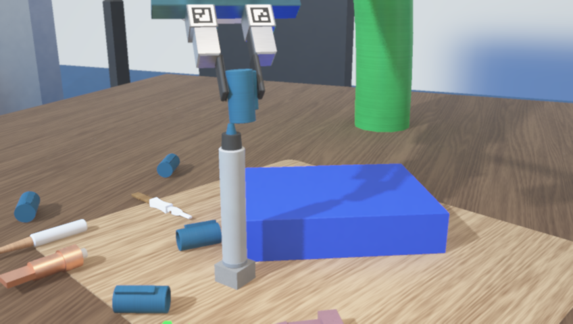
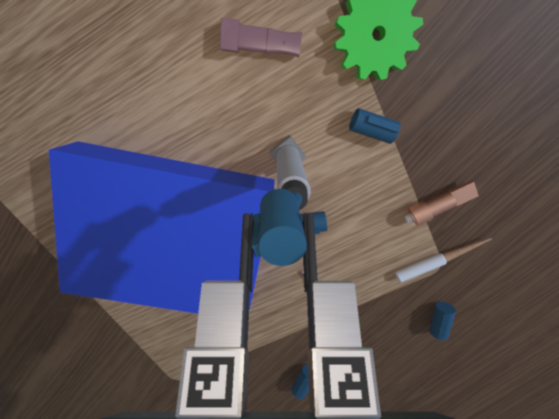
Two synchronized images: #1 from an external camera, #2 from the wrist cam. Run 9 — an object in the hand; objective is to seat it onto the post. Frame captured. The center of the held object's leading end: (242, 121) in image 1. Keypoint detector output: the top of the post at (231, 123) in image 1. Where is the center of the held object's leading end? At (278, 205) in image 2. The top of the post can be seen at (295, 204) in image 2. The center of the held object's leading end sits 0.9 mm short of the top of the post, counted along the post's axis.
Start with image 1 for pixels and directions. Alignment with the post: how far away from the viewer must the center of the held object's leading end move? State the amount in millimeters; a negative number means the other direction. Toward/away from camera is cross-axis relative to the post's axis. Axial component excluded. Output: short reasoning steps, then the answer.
Image 1: leading end at (242, 121), post at (231, 123)
Image 2: leading end at (278, 205), post at (295, 204)
Let g be the gap along the axis, d the offset away from image 1's camera, and s the offset to the right in image 1
s ≈ 7.0 mm
In image 1 it looks 1.3 mm out along the axis: 0.97 g + 0.24 d = 1.3
In image 2 it looks -0.5 mm out along the axis: 0.37 g + 0.86 d - 0.35 s = -0.5
Solving: g = 0.9 mm, d = 1.9 mm
Answer: -1.9

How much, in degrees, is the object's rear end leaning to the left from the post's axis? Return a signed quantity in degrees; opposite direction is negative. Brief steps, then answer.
Leading end at (242, 121)
30 mm back along its center line: (239, 71)
If it were straight, that would be at (241, 71)
The difference has a component of 2.6 px to the left
At about 1.71 px/mm, that's 2.6 / 1.71 = 1.5 mm
Its rear end leans asin(1.5 / 30) = 3° that way, so its leading end points to the right
Answer: +3

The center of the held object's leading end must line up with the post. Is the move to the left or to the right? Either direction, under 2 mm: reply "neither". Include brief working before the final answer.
Leading end at (242, 121), post at (231, 123)
Gap along the axis ≈ 0.9 mm
Pushed straight on, it lands at (242, 122)
Its miss has a component of 11.7 px to the right
Scale that way ≈ 1.67 px/mm
Offset = 11.7 / 1.67 = 7.0 mm
Answer: Left

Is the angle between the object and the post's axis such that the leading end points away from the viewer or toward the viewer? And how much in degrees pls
4 deg toward

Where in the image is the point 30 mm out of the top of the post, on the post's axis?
(229, 73)

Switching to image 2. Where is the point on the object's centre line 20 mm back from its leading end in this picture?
(281, 230)

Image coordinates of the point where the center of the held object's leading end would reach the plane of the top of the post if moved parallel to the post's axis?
(278, 204)

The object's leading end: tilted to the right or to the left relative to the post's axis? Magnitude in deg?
1 deg left
